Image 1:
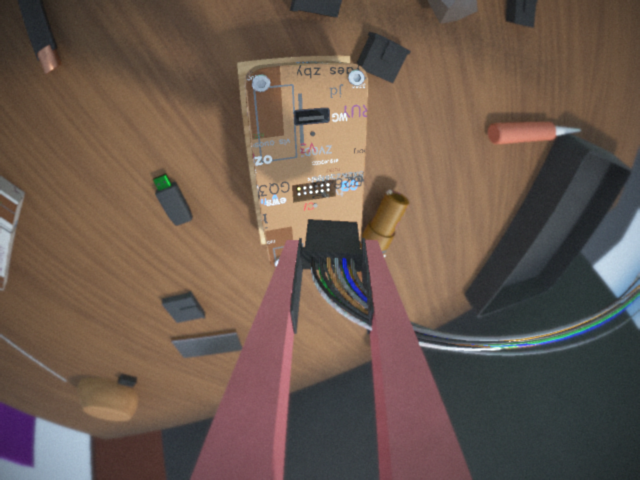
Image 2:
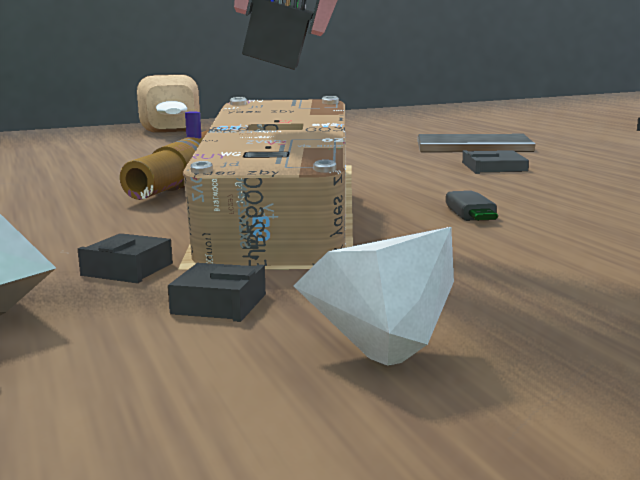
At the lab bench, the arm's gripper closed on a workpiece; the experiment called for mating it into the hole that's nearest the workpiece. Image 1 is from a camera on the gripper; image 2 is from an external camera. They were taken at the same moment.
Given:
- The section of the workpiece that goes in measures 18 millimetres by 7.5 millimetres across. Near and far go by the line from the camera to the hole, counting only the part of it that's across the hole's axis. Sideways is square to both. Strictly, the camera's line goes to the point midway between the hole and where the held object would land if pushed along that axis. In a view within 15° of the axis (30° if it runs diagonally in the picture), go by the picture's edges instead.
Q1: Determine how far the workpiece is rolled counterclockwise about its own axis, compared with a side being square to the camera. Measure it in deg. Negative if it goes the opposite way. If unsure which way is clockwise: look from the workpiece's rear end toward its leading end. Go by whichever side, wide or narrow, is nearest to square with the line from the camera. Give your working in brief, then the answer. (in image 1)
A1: Across its leading end, its midline runs from (307, 226) to (356, 229)
Square to the camera, that would run from (307, 228) to (356, 228)
So it's rolled about 4° clockwise
Answer: -4

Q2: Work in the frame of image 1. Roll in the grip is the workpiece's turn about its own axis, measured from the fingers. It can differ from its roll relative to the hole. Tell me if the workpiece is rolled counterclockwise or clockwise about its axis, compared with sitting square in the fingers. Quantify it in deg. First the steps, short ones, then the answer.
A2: Across its leading end, its midline runs from (307, 226) to (356, 229)
Square in the fingers, that would run from (307, 228) to (356, 228)
So it's rolled about 4° clockwise
Answer: clockwise, 4 deg

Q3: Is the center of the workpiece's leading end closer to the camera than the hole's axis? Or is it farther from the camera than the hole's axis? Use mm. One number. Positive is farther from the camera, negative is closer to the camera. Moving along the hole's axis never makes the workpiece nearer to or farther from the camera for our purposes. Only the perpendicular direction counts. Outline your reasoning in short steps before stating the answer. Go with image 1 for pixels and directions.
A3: Image 1: leading end at (332, 228), hole at (314, 190)
Image 2: leading end at (269, 60), hole at (275, 127)
Let g be the gap along the axis, d the offset away from image 1's camera, and s the offset to the right in image 1
s ≈ -0.9 mm
In image 1 it looks 15.1 mm out along the axis: 0.5 g + 0.87 d + 0.01 s = 15.1
In image 2 it looks 21.6 mm out along the axis: 0.97 g + 0.24 d - 0.08 s = 21.6
Solving: g = 20.9 mm, d = 5.4 mm
Answer: 5.4

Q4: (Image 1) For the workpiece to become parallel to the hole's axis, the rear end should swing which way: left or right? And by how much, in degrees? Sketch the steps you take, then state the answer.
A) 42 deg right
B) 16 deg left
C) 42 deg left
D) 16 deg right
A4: Leading end at (332, 228)
10 mm back along its center line: (332, 245)
If it were straight, that would be at (340, 244)
The difference has a component of 7.9 px left
At about 2.91 px/mm, that's 7.9 / 2.91 = 2.7 mm
Its rear end leans asin(2.7 / 10) = 16° that way, so its leading end points right
Answer: D

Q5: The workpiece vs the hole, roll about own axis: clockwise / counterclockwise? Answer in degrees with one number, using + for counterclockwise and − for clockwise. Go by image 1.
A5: -4

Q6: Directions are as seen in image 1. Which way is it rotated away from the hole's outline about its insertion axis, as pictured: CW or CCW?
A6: CW

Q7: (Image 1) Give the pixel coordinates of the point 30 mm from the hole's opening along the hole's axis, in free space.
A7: (336, 230)

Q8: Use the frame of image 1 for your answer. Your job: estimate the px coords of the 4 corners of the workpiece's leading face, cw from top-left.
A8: (307, 218), (357, 221), (355, 237), (307, 235)

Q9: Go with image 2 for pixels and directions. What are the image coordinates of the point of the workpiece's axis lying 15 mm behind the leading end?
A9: (281, 15)

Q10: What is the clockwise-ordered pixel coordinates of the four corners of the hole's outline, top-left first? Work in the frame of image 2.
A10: (248, 124), (303, 123), (302, 129), (245, 130)

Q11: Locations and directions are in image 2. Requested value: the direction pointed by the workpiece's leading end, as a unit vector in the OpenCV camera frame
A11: [-0.27, 0.89, 0.38]

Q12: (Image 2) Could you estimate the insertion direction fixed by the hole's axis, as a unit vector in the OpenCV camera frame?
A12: [0.02, 0.92, 0.40]

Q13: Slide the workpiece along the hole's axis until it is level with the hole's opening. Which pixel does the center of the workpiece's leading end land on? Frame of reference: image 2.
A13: (272, 123)

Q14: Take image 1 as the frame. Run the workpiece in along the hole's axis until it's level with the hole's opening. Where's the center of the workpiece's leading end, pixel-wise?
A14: (317, 201)

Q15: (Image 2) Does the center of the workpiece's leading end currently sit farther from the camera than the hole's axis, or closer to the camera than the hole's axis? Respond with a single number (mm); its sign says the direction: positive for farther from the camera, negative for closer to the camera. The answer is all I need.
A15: 5.4
